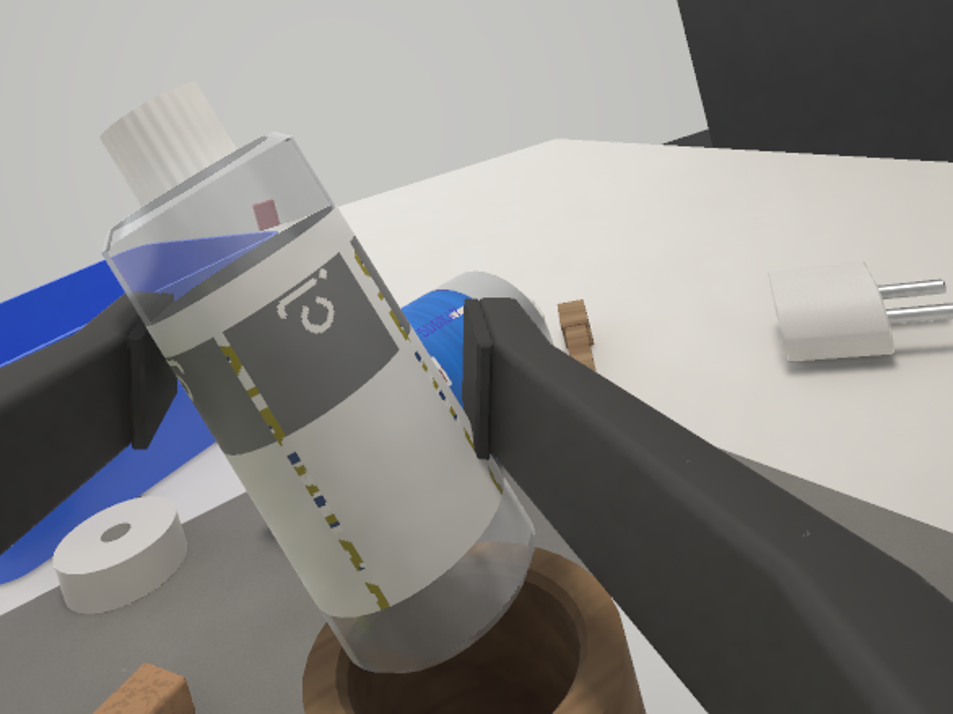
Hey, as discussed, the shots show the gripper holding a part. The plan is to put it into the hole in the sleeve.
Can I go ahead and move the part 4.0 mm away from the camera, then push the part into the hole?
No. That move goes the wrong way. Tilt the part's top 16° right and 5° towards the camera, pivoting on its lower end. Shift the part 4.0 mm towards the camera. Then push it straight in.
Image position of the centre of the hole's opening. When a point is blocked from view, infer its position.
(458, 645)
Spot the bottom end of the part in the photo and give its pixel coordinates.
(444, 591)
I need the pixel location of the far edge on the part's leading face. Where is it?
(433, 542)
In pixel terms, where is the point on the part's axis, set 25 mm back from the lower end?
(351, 440)
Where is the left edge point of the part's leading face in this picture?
(363, 643)
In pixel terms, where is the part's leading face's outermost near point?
(459, 652)
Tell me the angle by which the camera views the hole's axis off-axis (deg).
53
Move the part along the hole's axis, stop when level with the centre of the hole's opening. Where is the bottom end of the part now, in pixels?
(454, 625)
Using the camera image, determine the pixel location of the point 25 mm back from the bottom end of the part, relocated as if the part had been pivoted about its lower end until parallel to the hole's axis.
(398, 426)
